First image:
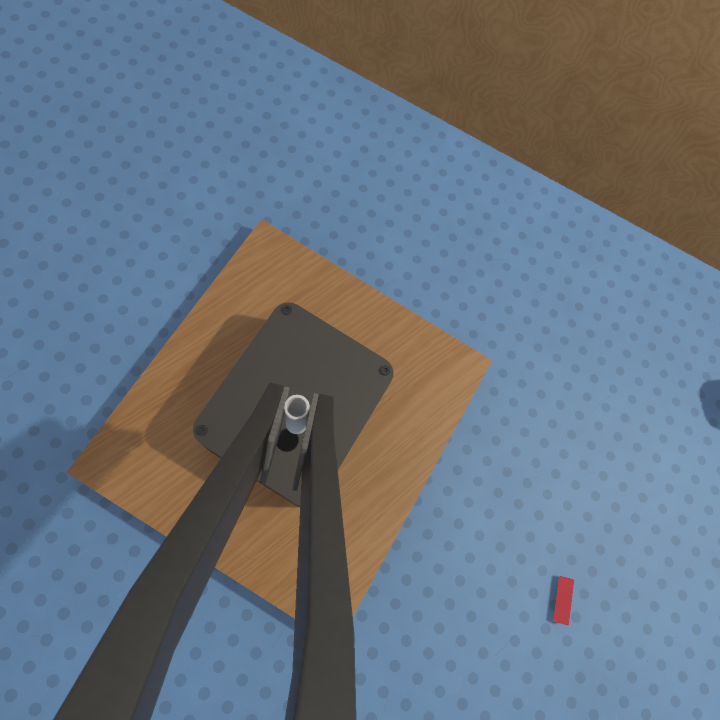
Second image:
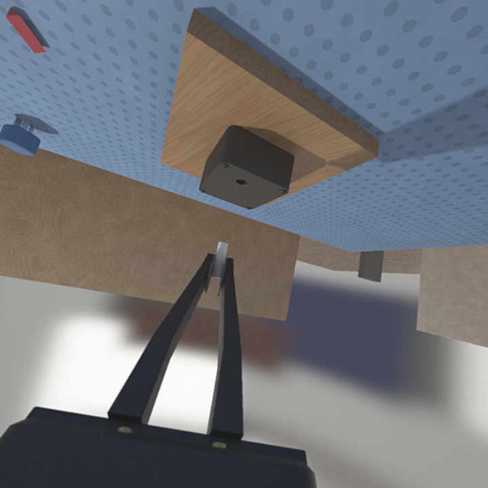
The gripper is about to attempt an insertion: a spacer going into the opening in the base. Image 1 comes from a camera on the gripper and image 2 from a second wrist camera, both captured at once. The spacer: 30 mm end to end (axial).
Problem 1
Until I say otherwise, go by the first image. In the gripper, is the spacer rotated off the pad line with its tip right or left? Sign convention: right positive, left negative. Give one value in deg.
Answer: +1

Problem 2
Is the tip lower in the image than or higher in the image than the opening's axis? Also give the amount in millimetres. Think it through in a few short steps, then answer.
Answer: Tip at [296, 423], opening at [286, 440]
Gap along the axis ≈ 59.3 mm
Pushed straight in, it lands at [294, 442]
Its miss has a component of 2.8 px toward the bottom of the picture
Scale that way ≈ 2.1 px/mm
Offset = 2.8 / 2.1 = 1.3 mm
Answer: Lower, 1.3 mm

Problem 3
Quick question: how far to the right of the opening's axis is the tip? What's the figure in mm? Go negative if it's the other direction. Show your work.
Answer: Tip at [296, 423], opening at [286, 440]
Gap along the axis ≈ 59.3 mm
Pushed straight in, it lands at [294, 442]
Its miss has a component of 7.6 px right
Scale that way ≈ 2.11 px/mm
Offset = 7.6 / 2.11 = 3.6 mm
Answer: +3.6
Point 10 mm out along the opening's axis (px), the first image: [286, 437]
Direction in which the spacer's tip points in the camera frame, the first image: [-0.11, 0.28, 0.95]
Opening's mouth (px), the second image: [241, 182]
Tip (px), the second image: [223, 243]
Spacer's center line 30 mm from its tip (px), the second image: [216, 277]
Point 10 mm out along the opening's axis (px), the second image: [239, 192]
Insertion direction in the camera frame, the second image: [0.21, -0.96, 0.17]
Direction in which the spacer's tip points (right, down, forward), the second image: [0.19, -0.97, 0.16]
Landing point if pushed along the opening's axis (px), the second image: [237, 181]
